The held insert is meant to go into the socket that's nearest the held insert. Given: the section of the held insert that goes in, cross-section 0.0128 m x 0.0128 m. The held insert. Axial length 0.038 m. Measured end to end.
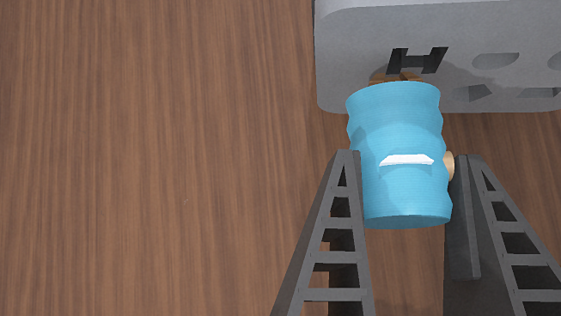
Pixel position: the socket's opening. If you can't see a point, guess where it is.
(415, 61)

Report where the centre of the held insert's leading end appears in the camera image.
(390, 81)

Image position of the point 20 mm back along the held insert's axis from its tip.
(395, 152)

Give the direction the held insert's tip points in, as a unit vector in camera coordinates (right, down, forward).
[0.00, -0.97, 0.25]

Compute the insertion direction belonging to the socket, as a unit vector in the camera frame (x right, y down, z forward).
[0.05, -0.98, 0.19]

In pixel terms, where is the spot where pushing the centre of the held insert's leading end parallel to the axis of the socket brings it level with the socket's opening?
(390, 67)

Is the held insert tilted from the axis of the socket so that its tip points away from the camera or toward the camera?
Away

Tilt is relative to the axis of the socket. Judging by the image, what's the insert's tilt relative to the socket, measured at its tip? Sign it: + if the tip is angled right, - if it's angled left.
-4°

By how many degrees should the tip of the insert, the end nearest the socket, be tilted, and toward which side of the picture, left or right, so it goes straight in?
4° to the right

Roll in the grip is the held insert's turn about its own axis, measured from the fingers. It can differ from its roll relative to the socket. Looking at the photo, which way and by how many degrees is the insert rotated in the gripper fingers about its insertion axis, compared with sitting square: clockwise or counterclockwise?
counterclockwise, 12°

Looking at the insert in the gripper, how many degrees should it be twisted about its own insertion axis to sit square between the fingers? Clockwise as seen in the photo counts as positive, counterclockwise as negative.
12°

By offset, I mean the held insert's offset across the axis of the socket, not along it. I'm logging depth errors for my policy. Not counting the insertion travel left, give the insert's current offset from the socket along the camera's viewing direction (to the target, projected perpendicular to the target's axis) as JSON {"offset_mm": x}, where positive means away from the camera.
{"offset_mm": 2}

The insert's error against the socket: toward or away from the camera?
Away
